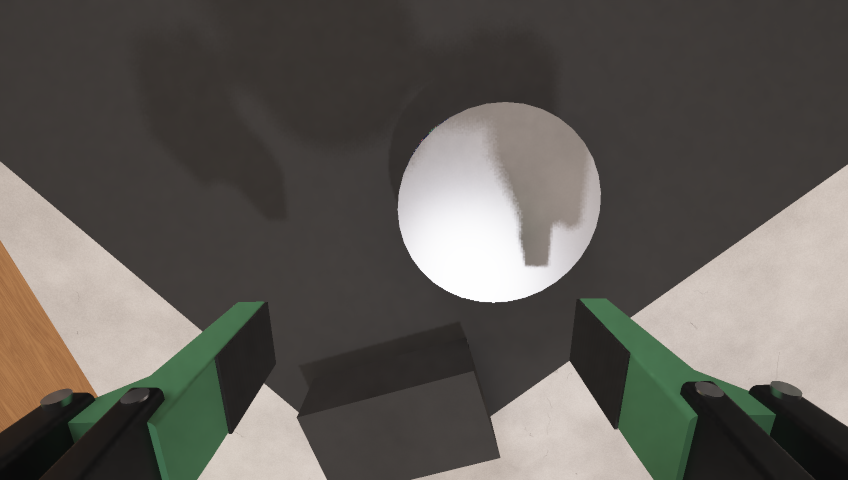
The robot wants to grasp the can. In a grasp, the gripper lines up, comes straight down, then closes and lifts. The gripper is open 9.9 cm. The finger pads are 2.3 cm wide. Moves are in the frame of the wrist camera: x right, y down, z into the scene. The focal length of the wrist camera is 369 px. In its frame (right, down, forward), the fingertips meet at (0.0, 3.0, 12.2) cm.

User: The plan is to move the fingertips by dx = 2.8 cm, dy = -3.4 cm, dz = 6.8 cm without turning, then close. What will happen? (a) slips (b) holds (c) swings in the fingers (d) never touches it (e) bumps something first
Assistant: b
